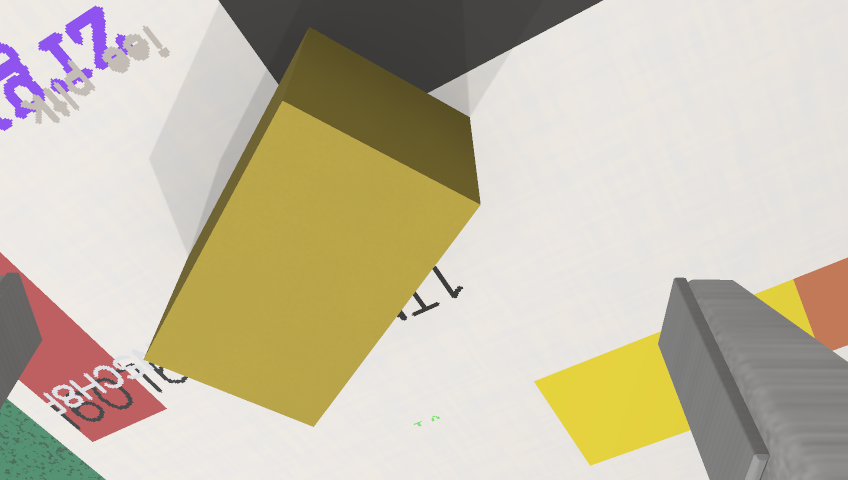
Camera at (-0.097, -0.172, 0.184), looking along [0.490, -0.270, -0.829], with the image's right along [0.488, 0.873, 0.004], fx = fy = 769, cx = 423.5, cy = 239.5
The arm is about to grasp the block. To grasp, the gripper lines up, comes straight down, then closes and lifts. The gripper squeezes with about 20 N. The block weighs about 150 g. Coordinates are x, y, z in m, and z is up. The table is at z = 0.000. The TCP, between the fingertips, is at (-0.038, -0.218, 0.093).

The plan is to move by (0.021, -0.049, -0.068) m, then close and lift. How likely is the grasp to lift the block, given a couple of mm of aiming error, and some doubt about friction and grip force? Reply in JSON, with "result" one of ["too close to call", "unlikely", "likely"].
{"result": "likely"}

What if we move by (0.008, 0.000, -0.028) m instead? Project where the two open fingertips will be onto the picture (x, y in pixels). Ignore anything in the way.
(125, 237) and (638, 242)

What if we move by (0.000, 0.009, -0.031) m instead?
(141, 178) and (668, 183)

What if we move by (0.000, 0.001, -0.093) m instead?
(188, 72) and (570, 76)

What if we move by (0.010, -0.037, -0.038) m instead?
(11, 291) and (466, 294)
